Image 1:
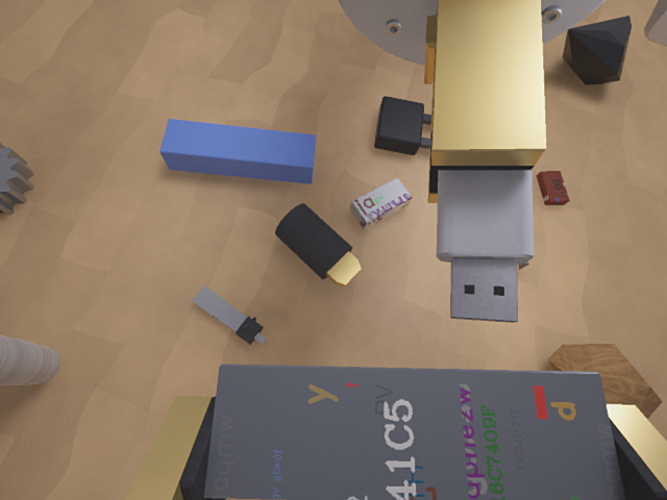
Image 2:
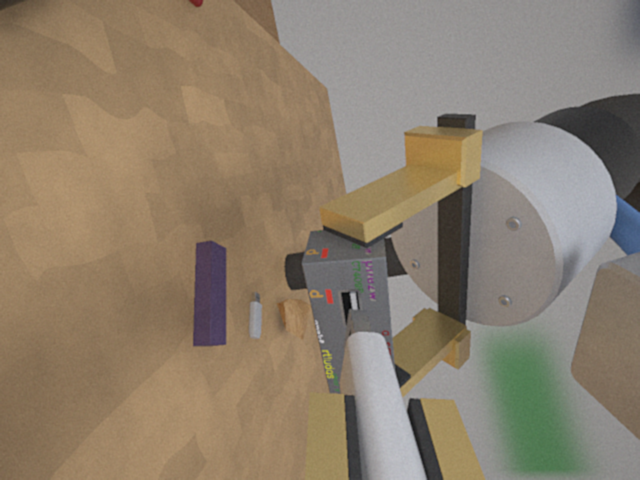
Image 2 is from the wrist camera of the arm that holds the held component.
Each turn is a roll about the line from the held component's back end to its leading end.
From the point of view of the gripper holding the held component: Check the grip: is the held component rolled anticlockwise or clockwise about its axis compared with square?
Clockwise

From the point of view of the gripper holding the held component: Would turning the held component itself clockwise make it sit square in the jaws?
No
